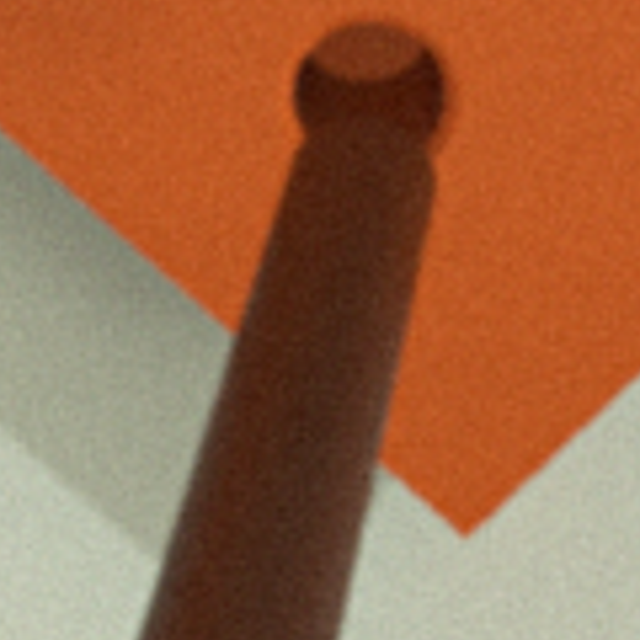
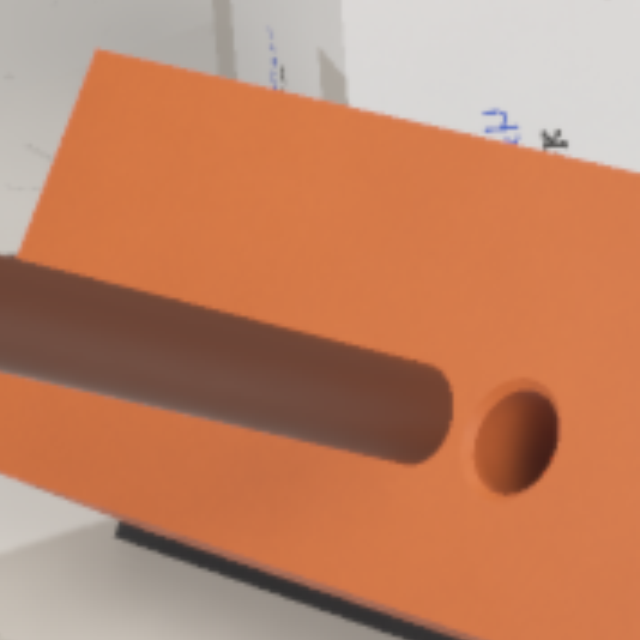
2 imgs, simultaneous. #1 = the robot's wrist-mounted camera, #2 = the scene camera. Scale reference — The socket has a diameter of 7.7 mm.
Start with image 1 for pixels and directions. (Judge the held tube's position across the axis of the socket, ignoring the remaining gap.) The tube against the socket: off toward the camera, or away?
away
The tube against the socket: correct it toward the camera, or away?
toward the camera
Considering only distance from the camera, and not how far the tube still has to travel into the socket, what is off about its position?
It is too far from the camera
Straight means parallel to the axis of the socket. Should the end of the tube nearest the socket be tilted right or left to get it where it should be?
left
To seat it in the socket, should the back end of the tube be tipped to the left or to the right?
right
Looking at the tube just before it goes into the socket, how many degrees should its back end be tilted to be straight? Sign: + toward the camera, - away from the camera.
+4°
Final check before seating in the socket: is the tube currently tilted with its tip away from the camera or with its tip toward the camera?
It is tilted with its tip 4° toward the camera.
